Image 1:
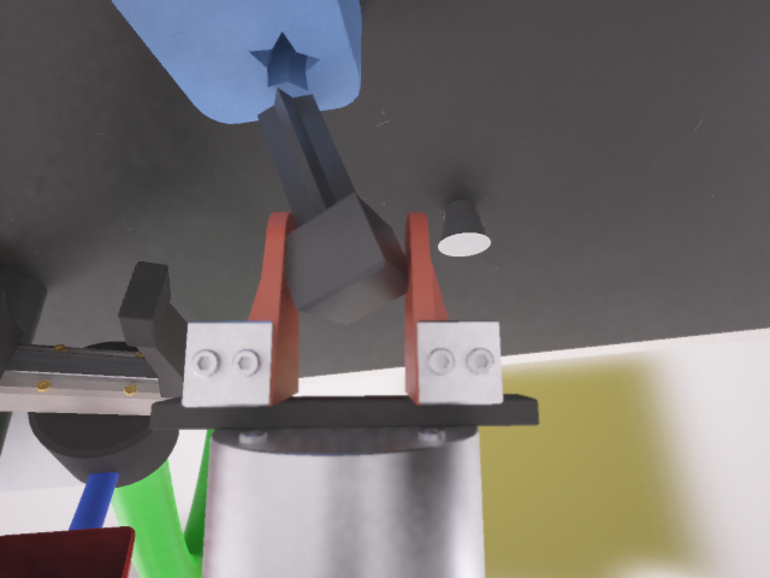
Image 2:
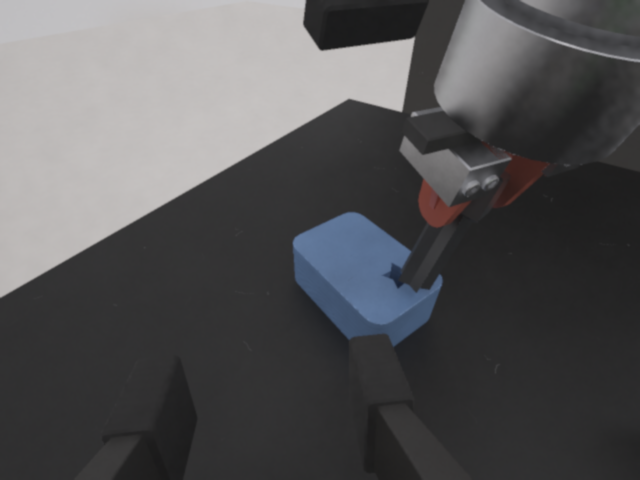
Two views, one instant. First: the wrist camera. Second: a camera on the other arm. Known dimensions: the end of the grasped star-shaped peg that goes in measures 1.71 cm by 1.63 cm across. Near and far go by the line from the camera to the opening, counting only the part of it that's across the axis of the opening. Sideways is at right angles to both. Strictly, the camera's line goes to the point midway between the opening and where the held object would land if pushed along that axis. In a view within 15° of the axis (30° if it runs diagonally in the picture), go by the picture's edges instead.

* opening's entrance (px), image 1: (285, 65)
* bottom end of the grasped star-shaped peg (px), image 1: (287, 111)
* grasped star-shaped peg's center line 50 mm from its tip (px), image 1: (344, 251)
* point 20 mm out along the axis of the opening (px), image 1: (280, 122)
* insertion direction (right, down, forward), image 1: [-0.01, -0.93, 0.36]
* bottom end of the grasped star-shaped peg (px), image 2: (412, 281)
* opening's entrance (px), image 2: (400, 275)
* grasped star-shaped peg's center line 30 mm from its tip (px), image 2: (442, 232)
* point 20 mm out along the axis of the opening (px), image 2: (407, 247)
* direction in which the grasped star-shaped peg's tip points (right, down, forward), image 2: [-0.32, 0.82, 0.48]
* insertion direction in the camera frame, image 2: [-0.01, 0.74, 0.67]
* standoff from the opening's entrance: 6.2 mm
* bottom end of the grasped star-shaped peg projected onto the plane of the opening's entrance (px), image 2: (410, 289)
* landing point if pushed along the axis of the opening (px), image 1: (289, 95)
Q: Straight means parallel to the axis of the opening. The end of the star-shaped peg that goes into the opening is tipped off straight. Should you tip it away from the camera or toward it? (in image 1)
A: toward
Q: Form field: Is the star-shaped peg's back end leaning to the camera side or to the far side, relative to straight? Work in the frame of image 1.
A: The back end leans 8.2° to the camera side.
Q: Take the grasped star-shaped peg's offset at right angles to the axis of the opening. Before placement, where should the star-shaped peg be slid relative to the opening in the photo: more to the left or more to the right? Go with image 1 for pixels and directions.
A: It should be slid more to the left.
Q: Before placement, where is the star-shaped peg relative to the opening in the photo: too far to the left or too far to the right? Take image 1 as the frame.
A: It's too far to the right.
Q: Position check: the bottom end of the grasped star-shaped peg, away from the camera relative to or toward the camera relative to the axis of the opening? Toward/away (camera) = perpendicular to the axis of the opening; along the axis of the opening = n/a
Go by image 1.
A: away
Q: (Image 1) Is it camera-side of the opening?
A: No.
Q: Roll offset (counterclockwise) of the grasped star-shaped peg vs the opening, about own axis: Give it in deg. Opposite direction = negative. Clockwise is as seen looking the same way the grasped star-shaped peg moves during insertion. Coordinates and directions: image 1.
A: 13.4
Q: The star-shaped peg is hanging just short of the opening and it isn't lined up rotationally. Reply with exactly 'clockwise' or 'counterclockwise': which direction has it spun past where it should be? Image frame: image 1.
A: counterclockwise
